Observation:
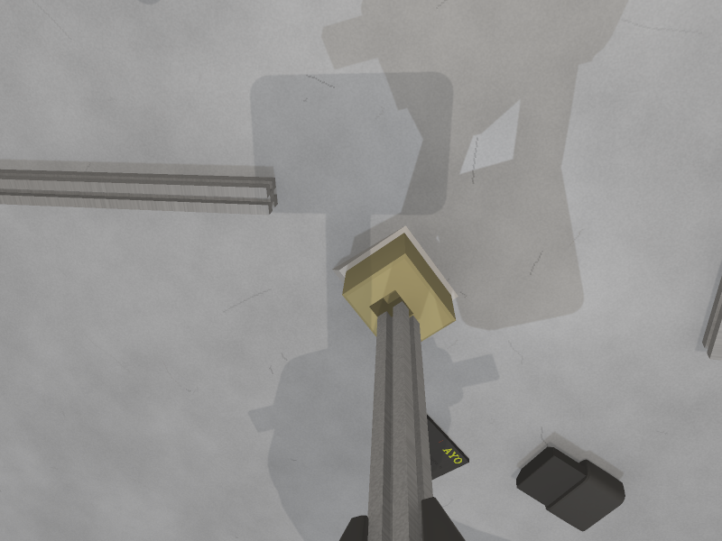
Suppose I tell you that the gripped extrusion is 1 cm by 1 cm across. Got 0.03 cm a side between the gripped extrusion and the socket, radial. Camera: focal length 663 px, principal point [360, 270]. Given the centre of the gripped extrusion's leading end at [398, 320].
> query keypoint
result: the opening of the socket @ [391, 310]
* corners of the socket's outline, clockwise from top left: [369, 306], [395, 289], [413, 313], [387, 329]
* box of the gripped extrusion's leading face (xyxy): [377, 301, 419, 338]
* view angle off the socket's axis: 26 deg
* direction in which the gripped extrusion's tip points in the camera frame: [0.05, -0.39, 0.92]
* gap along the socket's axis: 1.8 mm
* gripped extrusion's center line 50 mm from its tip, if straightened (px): [399, 406]

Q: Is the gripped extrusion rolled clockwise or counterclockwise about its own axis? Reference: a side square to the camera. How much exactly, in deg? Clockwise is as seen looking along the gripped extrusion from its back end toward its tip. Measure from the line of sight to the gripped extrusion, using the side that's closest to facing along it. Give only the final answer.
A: counterclockwise, 34 deg

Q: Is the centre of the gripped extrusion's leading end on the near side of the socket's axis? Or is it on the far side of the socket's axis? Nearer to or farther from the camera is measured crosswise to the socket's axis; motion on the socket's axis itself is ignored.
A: far side

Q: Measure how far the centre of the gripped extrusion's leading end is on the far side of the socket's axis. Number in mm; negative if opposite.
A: +2.8
